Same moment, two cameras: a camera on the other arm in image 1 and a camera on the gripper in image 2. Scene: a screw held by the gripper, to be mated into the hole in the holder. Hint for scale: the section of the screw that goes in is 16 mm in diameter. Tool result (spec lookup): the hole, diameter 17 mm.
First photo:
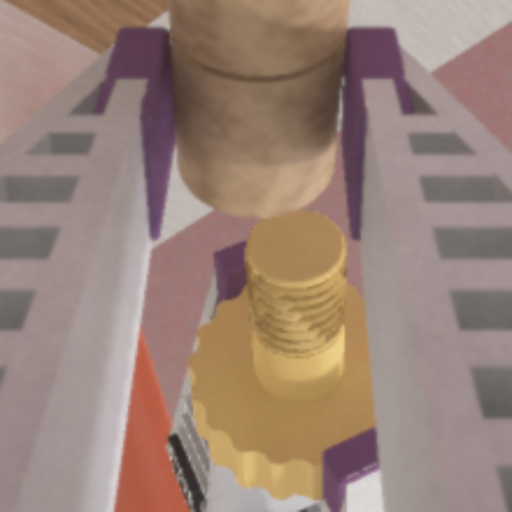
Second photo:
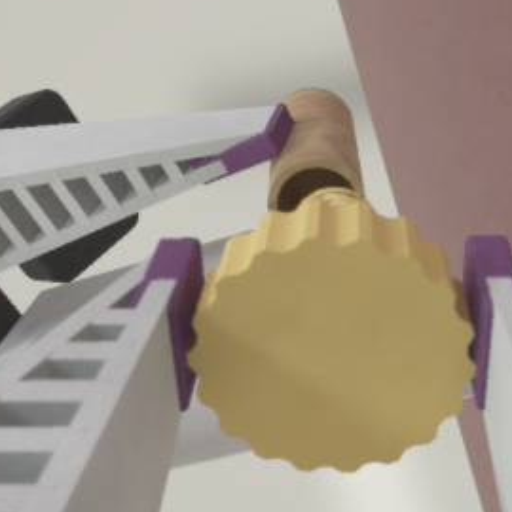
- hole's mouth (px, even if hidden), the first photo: (256, 157)
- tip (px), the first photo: (295, 244)
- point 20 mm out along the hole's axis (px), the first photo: (254, 253)
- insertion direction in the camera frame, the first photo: [0.03, -0.75, -0.66]
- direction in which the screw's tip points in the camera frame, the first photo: [-0.03, -0.77, -0.63]
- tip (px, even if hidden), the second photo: (335, 226)
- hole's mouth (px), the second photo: (316, 204)
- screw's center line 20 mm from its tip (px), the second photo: (334, 282)
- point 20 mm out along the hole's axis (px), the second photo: (319, 251)
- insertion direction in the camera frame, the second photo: [-0.05, -0.52, 0.86]
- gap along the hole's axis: 26 mm
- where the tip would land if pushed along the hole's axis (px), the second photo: (330, 167)
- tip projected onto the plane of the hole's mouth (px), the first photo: (303, 124)

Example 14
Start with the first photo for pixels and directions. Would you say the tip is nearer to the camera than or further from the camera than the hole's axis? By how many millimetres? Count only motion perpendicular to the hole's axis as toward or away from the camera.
7 mm further

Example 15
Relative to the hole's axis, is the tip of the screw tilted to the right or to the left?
left

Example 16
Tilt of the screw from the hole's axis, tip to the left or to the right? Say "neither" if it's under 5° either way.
neither

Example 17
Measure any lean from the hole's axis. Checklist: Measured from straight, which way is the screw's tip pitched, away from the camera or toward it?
The tip is pitched 2° away from the camera.

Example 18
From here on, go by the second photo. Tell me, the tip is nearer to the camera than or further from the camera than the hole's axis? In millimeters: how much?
8 mm nearer

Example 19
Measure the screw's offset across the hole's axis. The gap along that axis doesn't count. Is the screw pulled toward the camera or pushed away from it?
pulled
